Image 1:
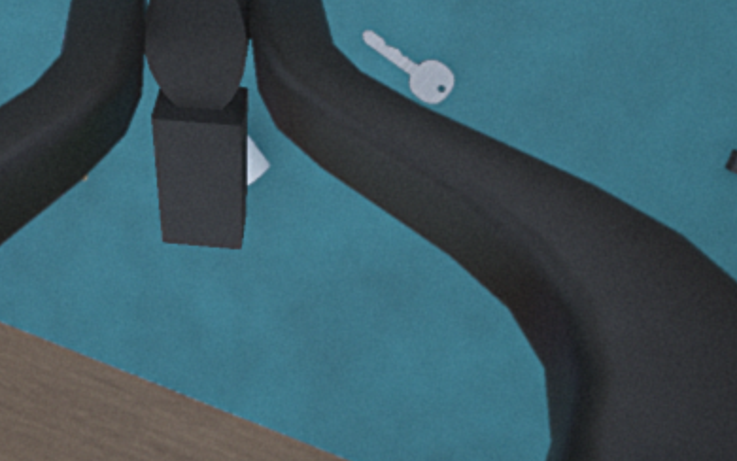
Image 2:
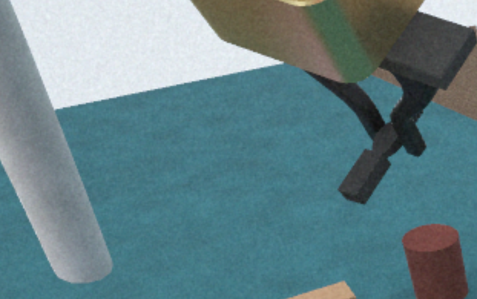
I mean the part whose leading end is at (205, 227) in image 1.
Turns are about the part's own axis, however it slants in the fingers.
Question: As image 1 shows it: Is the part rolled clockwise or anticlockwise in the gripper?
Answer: clockwise

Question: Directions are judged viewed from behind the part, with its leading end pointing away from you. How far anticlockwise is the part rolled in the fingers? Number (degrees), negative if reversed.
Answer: -10

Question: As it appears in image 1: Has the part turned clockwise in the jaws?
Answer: yes
